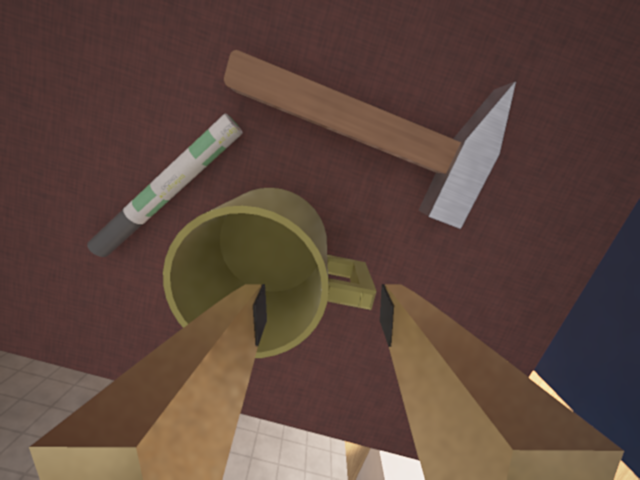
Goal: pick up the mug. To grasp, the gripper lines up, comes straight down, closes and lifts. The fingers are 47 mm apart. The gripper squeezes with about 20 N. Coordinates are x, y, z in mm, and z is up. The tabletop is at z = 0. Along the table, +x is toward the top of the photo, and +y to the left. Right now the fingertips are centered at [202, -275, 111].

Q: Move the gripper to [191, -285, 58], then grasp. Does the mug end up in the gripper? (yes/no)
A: yes

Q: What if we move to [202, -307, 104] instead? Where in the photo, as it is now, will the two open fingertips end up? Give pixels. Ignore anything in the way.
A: [342, 295] and [451, 295]

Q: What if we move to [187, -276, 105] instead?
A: [274, 326] and [379, 327]
